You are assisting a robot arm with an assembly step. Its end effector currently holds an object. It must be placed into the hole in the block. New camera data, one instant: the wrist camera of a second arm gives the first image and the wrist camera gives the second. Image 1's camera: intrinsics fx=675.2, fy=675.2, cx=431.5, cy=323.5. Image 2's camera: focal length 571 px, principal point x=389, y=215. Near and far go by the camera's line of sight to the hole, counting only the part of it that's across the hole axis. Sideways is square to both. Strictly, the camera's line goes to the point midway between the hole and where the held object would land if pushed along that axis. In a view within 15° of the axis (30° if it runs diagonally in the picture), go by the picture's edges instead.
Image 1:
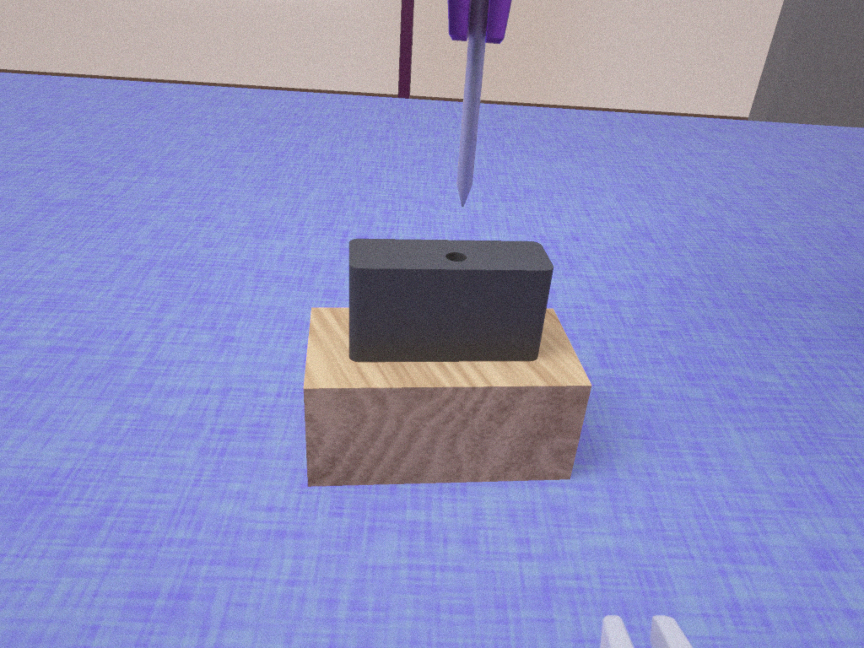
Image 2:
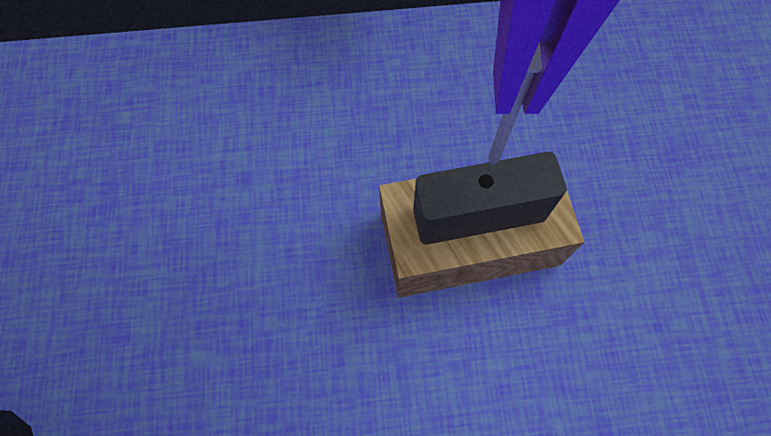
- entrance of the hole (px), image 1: x=456, y=256
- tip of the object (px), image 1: x=462, y=206
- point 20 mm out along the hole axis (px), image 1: x=461, y=195
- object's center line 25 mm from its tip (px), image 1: x=469, y=122
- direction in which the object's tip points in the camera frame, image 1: [-0.06, 0.85, 0.52]
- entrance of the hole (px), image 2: x=486, y=181
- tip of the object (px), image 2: x=491, y=165
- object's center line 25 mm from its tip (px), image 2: x=502, y=135
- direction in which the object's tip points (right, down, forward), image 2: [0.00, 0.36, 0.93]
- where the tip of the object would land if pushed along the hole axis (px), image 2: x=484, y=182
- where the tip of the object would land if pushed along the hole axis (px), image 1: x=458, y=256
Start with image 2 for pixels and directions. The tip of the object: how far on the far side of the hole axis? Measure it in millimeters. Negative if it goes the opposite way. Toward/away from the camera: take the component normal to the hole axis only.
-1
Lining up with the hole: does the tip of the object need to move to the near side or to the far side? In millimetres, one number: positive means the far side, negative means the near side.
1
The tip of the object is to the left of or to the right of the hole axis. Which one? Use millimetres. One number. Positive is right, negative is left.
0
